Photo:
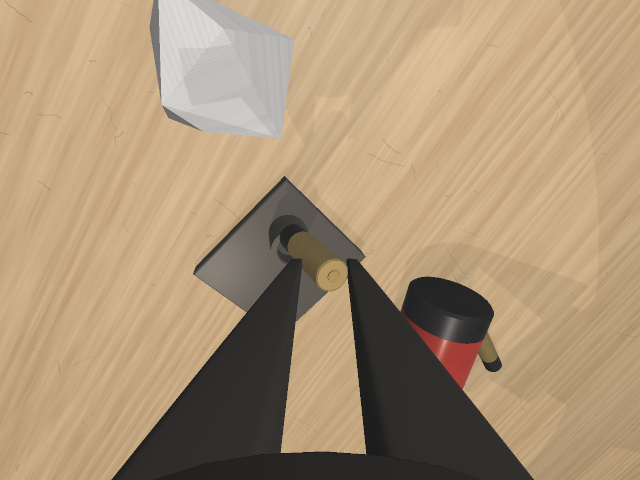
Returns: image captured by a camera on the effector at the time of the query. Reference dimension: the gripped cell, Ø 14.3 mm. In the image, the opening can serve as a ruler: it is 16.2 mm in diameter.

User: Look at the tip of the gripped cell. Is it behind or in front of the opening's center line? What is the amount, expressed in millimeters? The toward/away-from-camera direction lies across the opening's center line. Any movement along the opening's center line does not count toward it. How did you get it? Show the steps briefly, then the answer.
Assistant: Tip at [292, 236], opening at [292, 251]
Gap along the axis ≈ 4.2 mm
Pushed straight in, it lands at [291, 233]
Its miss has a component of 16.8 px toward the viewer
Scale that way ≈ 1.7 px/mm
Offset = 16.8 / 1.7 = 9.9 mm
Answer: in front, 9.9 mm
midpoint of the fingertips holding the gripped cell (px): [324, 262]
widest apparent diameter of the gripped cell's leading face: 27 px
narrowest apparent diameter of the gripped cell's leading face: 24 px
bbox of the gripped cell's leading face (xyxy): [279, 223, 305, 249]
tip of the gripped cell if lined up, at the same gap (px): [293, 254]
